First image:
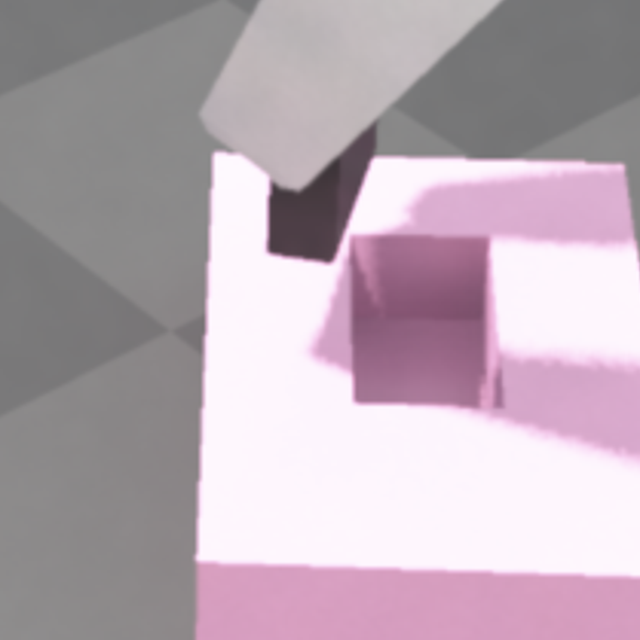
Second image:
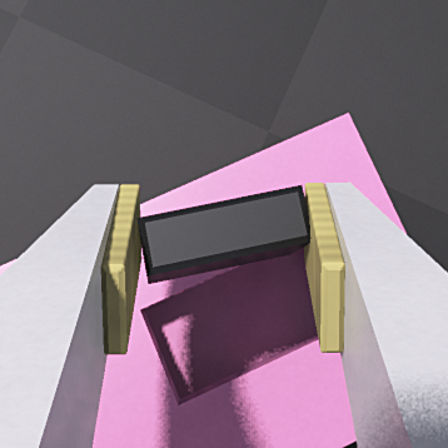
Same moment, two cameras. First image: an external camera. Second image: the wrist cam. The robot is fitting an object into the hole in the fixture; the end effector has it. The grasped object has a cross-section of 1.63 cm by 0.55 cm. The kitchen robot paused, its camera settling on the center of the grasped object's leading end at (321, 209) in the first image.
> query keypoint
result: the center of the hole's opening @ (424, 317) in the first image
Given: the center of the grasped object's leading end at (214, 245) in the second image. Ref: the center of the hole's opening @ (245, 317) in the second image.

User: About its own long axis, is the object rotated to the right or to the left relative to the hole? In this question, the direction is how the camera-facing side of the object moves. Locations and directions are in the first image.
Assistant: left

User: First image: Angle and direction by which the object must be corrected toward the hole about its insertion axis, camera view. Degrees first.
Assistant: 12° counterclockwise

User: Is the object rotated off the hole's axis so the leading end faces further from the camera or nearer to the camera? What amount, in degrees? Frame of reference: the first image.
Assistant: nearer, 3 degrees

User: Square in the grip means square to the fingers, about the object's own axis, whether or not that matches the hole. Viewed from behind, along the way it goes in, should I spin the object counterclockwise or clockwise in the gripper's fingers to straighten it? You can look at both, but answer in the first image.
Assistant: clockwise

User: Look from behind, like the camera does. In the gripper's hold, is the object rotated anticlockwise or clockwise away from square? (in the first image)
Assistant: It's rotated anticlockwise by 11 degrees.

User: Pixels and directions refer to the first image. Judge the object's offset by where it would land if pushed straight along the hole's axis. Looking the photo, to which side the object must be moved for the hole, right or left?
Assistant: Right

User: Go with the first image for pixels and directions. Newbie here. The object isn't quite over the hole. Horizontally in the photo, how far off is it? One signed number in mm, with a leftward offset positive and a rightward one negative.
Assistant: +9 mm
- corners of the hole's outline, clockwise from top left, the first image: (349, 233), (490, 236), (504, 409), (352, 404)
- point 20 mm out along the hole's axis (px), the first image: (440, 116)
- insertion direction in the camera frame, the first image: [0.01, 0.78, 0.63]
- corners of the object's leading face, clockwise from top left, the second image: (146, 240), (274, 214), (282, 250), (152, 277)
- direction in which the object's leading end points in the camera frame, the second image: [-0.06, 0.30, 0.95]
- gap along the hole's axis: 11 mm
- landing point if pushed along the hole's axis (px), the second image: (213, 250)
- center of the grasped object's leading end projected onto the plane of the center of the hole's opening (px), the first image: (315, 317)
